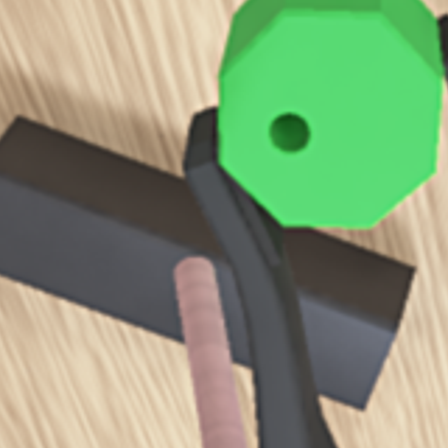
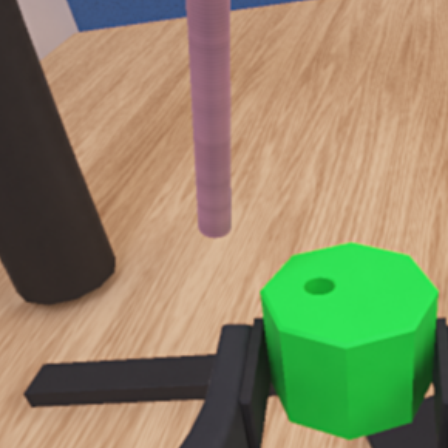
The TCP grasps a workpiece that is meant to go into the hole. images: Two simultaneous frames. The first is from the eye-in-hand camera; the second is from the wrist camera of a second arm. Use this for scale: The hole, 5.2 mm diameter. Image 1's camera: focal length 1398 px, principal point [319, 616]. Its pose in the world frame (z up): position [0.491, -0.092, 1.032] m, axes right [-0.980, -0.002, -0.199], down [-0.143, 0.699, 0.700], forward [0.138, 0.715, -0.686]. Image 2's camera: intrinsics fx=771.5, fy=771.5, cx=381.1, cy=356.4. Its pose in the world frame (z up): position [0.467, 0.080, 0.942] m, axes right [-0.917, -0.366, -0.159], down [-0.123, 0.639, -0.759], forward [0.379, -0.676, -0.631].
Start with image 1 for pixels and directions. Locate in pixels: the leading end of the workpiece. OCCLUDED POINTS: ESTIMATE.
[194, 273]

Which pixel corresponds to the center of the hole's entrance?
[289, 133]

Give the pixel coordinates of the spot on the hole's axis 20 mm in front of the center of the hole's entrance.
[278, 209]

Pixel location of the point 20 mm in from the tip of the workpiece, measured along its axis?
[213, 381]

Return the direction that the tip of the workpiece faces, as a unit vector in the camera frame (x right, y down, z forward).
[-0.16, -0.76, 0.63]

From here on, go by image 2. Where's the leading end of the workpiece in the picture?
[214, 226]

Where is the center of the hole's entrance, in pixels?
[319, 285]

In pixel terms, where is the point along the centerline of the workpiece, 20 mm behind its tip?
[211, 109]

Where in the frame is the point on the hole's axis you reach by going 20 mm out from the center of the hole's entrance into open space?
[312, 174]

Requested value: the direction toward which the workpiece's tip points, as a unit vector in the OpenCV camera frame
[-0.15, 0.61, 0.78]

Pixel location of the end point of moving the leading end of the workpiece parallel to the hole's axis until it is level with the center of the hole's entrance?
[228, 308]

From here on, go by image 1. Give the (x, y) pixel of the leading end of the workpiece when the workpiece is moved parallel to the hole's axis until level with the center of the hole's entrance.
[207, 215]

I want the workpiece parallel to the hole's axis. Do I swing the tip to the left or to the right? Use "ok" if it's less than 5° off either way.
Right

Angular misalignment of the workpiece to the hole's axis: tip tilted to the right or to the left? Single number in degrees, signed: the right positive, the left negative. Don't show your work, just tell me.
-13

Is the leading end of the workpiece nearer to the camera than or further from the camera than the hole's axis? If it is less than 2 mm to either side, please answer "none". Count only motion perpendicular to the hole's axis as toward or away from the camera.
Further

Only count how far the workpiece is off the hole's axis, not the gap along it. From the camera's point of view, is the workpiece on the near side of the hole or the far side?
The far side.

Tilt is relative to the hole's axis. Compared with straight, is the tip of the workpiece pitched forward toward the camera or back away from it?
The tip is pitched forward toward the camera.

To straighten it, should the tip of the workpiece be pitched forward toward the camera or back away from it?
The tip should be pitched back away from the camera.

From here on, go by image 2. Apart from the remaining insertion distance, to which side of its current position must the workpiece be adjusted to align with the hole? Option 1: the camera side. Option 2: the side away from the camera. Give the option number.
2

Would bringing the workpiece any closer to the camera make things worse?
Yes
